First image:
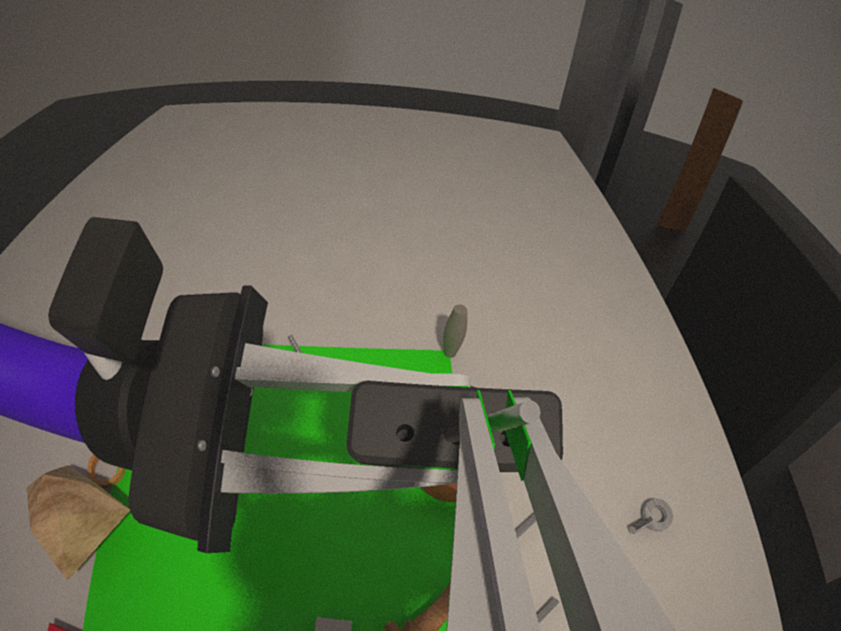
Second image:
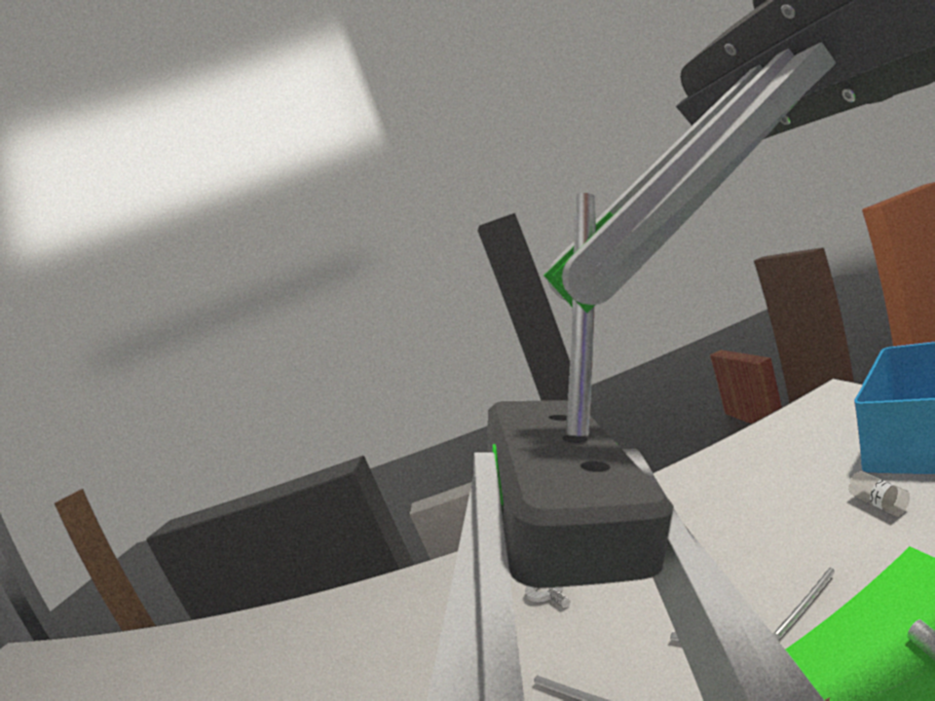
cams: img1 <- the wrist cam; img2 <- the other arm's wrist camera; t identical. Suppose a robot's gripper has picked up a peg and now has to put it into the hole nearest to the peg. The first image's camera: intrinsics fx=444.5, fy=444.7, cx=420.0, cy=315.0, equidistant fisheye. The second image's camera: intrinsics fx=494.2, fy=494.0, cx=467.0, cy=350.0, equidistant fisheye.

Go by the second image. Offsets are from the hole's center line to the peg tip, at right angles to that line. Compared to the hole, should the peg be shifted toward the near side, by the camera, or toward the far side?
Toward the far side, 1.8 mm.
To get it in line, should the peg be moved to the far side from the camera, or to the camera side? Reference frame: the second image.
To the far side from the camera, 1.8 mm.
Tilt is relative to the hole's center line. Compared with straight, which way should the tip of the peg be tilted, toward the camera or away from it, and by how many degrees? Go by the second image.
Away from the camera, 12°
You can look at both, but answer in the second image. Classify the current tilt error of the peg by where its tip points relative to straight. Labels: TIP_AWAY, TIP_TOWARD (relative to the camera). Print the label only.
TIP_TOWARD
